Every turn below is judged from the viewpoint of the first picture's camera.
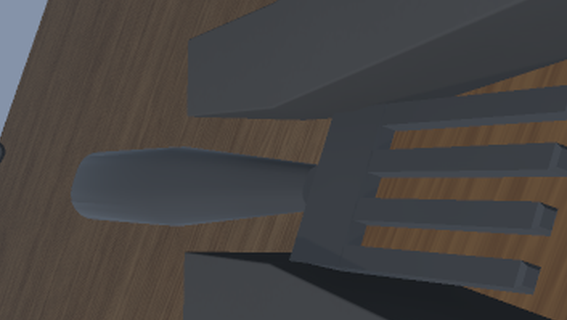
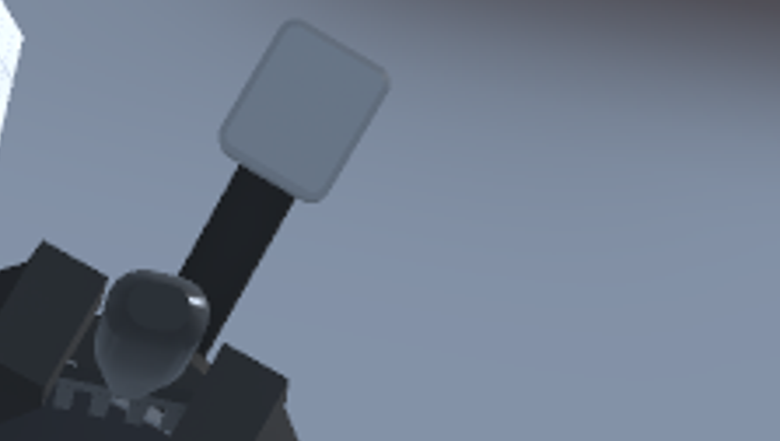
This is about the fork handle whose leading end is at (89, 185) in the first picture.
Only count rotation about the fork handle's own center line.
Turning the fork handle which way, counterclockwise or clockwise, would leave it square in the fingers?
counterclockwise
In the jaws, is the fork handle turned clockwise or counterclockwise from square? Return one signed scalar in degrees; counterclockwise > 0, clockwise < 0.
-17
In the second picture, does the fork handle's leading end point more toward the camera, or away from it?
toward
